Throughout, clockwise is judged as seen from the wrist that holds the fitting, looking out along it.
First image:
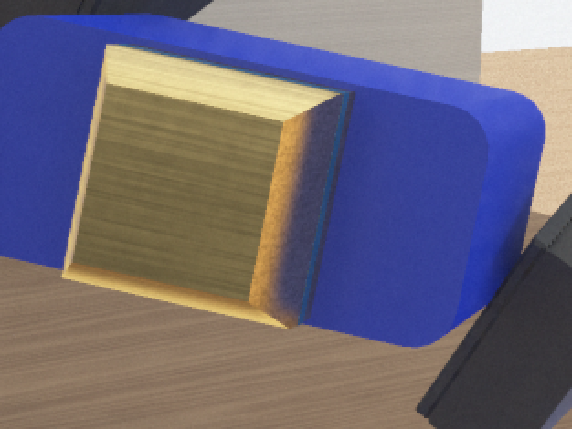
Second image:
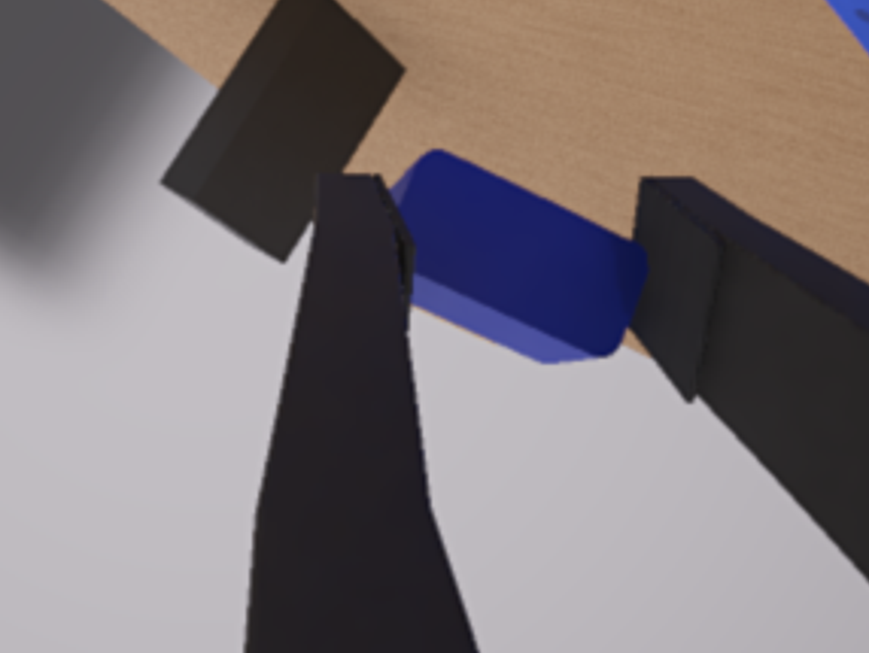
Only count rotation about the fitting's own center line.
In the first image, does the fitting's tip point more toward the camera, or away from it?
Toward

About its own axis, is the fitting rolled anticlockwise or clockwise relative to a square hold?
Clockwise

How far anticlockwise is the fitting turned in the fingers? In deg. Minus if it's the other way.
-25

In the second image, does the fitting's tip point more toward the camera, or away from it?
Away
